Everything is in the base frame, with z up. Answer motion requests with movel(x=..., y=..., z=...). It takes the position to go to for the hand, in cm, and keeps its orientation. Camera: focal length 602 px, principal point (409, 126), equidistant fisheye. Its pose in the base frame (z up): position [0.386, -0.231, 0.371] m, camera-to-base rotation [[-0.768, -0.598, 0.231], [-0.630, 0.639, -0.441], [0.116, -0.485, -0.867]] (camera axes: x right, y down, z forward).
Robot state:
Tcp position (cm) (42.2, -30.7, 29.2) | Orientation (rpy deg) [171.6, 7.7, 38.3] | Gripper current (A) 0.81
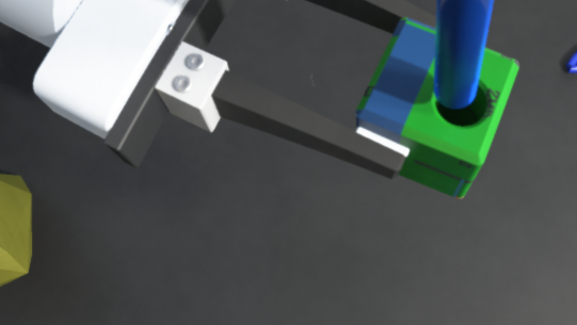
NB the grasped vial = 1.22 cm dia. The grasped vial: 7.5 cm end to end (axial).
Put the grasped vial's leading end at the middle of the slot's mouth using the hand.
movel(x=42.0, y=-31.0, z=28.6)
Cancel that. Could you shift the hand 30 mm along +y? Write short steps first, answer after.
Now at (42.2, -30.7, 29.2)
Move by (0.0, 3.0, 0.0)
x: 42.2 + 0.0 = 42.2
y: -30.7 + 3.0 = -27.7
z: 29.2 + 0.0 = 29.2
Final answer: movel(x=42.2, y=-27.7, z=29.2)
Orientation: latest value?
[171.6, 7.7, 38.3]
